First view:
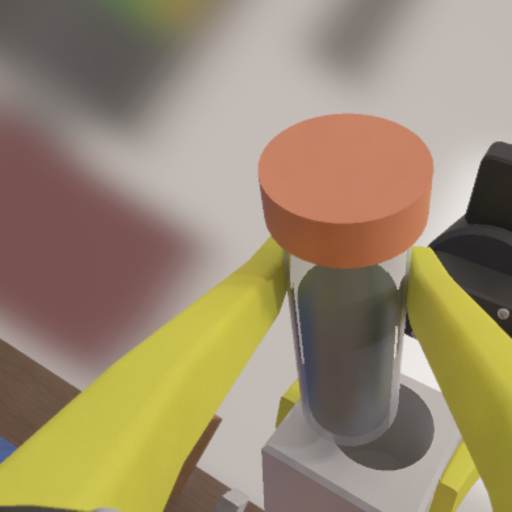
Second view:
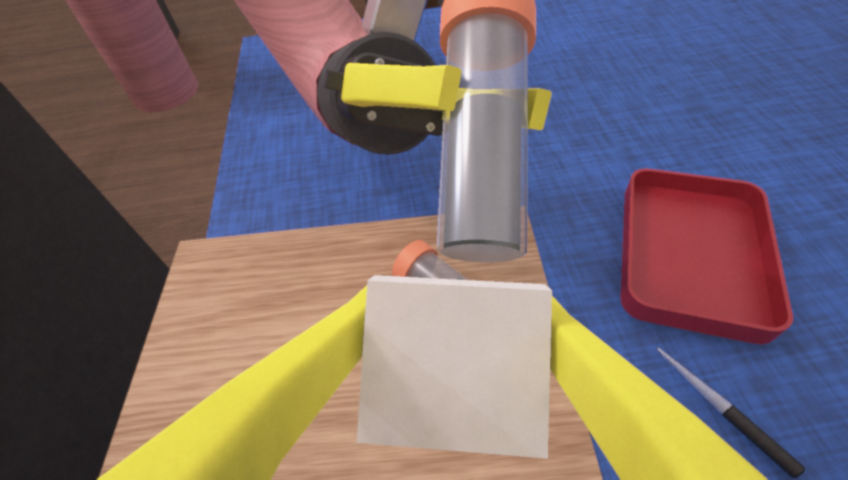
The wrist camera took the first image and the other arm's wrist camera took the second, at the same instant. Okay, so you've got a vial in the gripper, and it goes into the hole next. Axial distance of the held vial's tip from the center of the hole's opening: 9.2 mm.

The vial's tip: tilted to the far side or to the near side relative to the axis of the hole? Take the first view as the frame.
far side
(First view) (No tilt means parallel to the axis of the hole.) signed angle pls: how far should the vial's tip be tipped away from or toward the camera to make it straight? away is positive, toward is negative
-8°
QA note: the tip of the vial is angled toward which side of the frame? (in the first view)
Right
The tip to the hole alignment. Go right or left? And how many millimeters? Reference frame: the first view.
right, 10.2 mm
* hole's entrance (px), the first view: (381, 421)
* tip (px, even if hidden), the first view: (349, 400)
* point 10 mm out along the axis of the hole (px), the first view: (383, 400)
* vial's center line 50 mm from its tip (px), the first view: (347, 294)
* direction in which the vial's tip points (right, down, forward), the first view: [0.05, 0.74, 0.67]
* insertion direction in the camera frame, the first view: [-0.02, 0.82, 0.57]
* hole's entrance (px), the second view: (451, 280)
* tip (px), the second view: (481, 254)
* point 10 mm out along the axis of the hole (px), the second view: (453, 248)
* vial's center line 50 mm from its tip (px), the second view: (485, 113)
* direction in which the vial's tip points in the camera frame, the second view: [-0.06, 0.97, -0.25]
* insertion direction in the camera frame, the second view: [-0.05, 0.99, -0.11]
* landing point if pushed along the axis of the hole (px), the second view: (480, 282)
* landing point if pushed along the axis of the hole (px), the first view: (347, 419)
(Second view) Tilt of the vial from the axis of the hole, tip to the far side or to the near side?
near side
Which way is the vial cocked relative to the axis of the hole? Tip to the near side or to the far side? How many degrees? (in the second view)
near side, 8°
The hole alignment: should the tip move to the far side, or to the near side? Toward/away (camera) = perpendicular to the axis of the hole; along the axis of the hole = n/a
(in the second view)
near side
